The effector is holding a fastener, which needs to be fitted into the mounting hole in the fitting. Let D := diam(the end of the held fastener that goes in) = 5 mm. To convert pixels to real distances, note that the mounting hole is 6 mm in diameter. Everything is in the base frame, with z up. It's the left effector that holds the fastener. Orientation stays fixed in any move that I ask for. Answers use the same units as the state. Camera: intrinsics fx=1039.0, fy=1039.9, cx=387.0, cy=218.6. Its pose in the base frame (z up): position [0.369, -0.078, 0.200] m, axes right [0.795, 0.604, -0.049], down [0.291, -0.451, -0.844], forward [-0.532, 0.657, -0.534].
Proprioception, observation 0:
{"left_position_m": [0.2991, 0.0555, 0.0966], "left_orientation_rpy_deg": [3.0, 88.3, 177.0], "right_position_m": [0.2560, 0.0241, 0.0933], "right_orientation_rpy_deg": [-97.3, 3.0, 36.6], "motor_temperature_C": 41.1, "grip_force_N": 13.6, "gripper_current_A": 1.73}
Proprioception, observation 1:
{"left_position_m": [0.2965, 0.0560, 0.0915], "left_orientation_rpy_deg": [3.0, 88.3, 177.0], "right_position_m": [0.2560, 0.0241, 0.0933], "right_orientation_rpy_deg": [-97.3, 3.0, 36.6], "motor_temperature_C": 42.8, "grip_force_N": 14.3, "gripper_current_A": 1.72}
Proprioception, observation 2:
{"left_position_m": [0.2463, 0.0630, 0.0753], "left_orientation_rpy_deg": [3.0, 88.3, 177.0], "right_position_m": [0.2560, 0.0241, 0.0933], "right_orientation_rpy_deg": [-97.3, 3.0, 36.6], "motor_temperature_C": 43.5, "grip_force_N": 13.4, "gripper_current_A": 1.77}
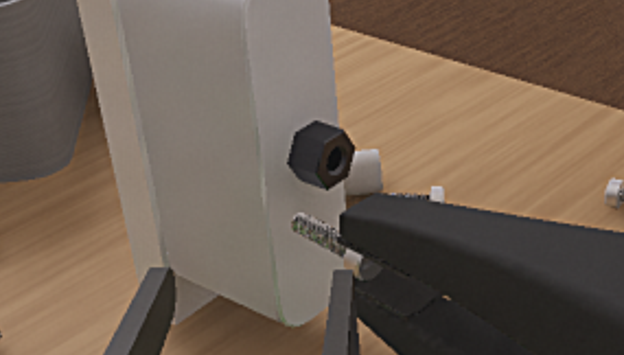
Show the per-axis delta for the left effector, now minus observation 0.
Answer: [-0.0528, 0.0075, -0.0213]
